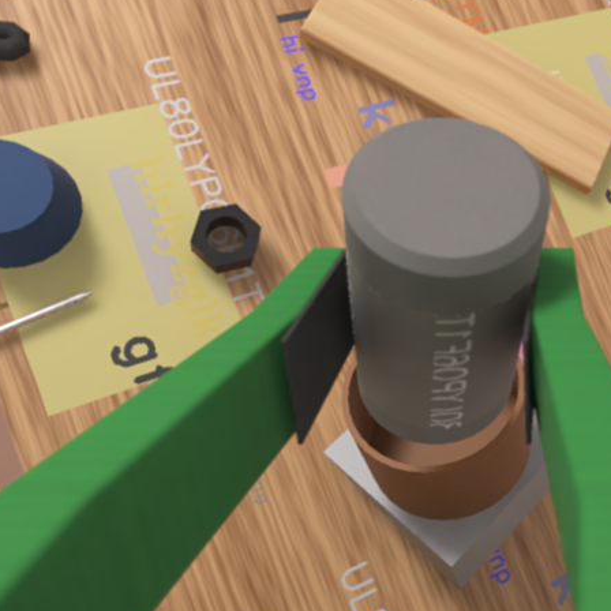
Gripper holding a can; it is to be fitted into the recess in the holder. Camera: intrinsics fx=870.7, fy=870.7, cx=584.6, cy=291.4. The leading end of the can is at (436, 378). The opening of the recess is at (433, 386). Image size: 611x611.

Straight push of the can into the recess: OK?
No. Tilt the can's tail end 9° to the left and 3° away from the viewer, pivoting on its leading end. Move the can 13.0 mm away from the viewer. Then push it straight in.
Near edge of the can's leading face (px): (453, 437)
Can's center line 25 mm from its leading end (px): (440, 315)
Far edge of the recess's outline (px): (414, 319)
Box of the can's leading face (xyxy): [368, 322, 501, 439]
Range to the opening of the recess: 21.8 cm
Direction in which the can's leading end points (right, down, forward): [-0.17, 0.56, 0.81]
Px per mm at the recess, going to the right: 4.1
